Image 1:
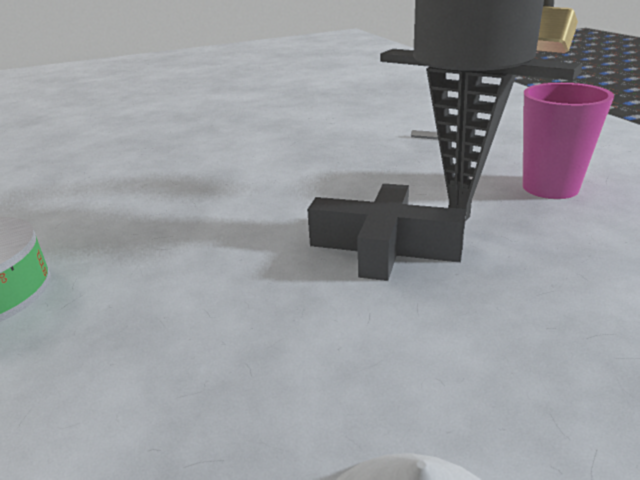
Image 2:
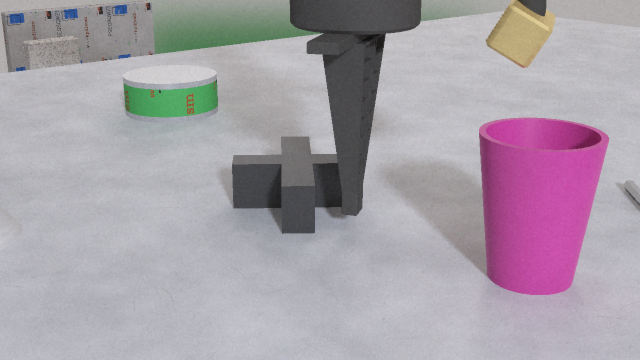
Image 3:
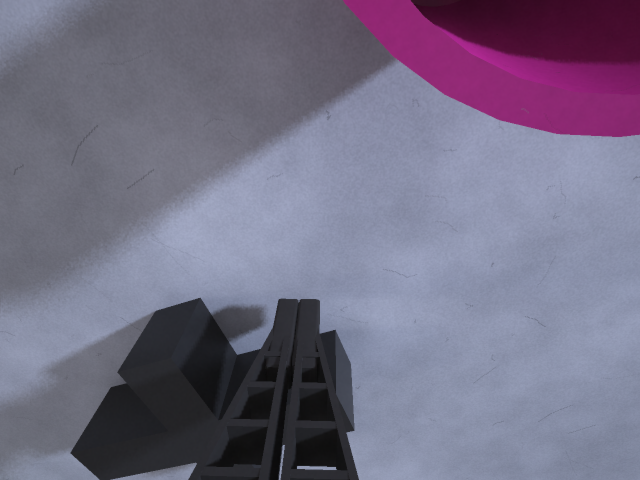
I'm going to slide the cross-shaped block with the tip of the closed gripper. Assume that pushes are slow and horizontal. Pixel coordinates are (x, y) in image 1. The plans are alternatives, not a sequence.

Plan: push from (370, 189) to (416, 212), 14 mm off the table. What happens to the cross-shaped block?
It slides, and turns clockwise by about 25° (seen from above).

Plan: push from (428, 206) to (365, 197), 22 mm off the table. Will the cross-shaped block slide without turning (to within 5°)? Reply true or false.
false

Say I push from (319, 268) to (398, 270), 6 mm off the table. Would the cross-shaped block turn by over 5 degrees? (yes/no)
yes
